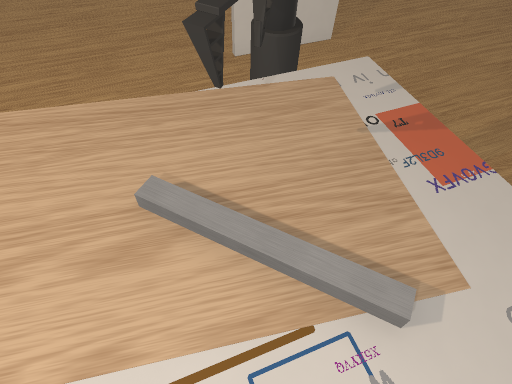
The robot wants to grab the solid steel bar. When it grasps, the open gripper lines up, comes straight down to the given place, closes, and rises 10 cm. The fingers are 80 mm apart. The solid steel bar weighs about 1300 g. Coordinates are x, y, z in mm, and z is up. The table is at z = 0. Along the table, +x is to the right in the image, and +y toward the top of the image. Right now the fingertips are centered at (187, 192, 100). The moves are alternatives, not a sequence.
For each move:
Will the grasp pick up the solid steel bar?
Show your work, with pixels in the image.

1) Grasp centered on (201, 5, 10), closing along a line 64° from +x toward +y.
Open fingertips: (228, 314) and (268, 238)
Their height above the table: 10 mm
Way in: a finger hits the solid steel bar at (267, 230).
Answer: No.

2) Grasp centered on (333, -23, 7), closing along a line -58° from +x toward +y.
Open fingertips: (370, 269) and (441, 350)
Their height above the table: 7 mm
Way in: clear.
The fingers overlap it by 14 mm from their tips.
They meet a corner or a slope.
That's too steep for friction to hold.
Answer: No.

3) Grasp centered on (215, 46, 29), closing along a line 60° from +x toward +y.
Open fingertips: (243, 256) and (285, 193)
Their height above the table: 29 mm
Way in: clear.
Between the pads: nothing. They close 9 mm short of it.
Answer: No.
